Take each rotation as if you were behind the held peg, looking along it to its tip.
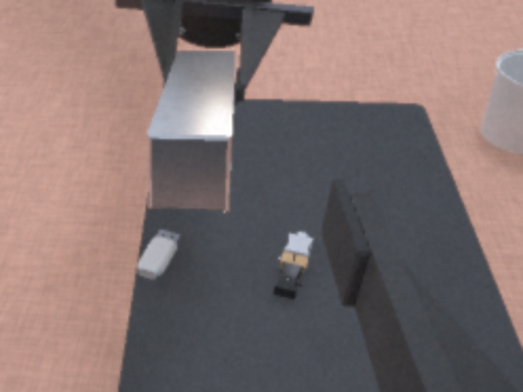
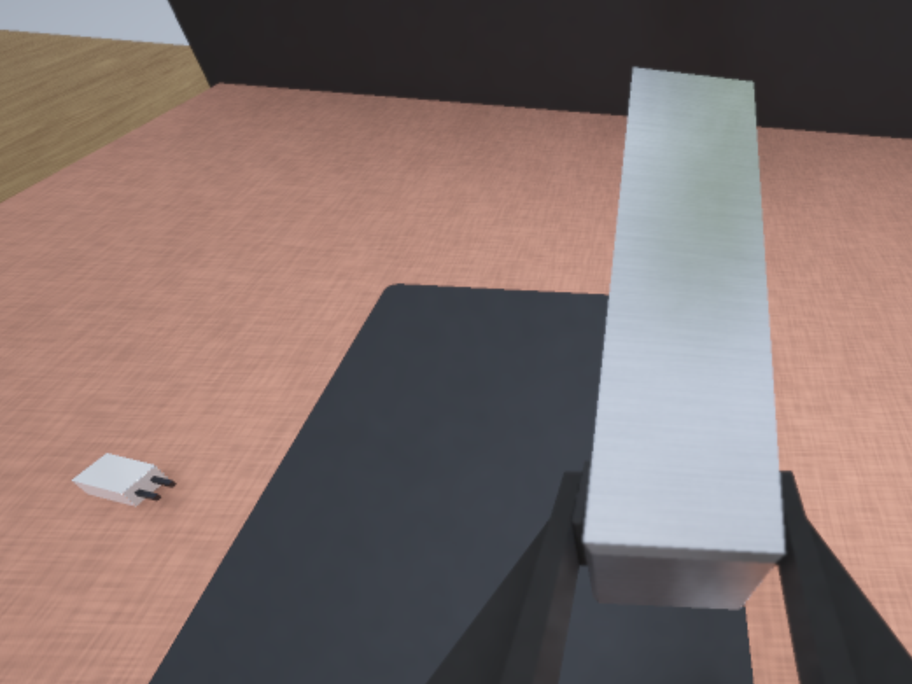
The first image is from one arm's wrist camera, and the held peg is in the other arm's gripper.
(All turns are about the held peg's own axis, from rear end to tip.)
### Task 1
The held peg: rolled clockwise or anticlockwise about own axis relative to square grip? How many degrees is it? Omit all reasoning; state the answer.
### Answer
clockwise, 6 degrees
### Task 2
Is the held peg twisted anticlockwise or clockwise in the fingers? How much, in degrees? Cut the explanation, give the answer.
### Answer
clockwise, 6 degrees
